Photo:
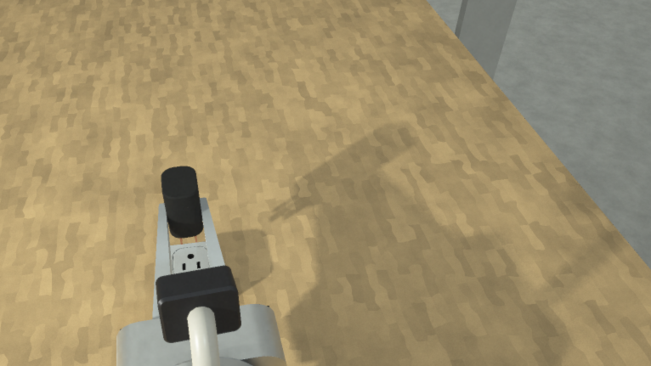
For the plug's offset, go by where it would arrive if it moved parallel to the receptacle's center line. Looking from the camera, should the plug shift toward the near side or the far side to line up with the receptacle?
Near side
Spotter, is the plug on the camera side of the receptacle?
No
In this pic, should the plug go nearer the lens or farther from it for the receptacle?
Nearer
